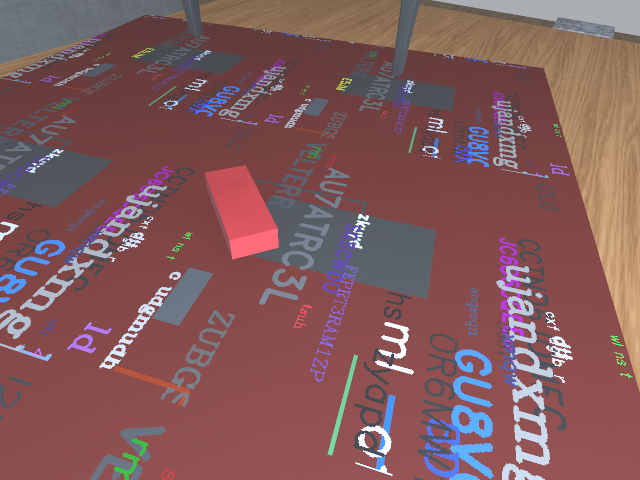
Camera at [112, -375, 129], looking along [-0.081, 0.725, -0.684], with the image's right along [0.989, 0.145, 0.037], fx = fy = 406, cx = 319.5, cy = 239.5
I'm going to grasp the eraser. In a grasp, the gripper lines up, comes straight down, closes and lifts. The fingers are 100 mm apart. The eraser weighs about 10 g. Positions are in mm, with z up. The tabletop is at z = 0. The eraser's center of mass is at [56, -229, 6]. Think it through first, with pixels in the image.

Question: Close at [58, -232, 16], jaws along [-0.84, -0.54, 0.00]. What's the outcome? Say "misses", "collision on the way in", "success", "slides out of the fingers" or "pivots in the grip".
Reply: Open fingertips: [123, 220] and [338, 171]
Their height above the table: 16 mm
Way in: clear.
Between the pads: nothing. They close 5 mm short of it.
Answer: misses
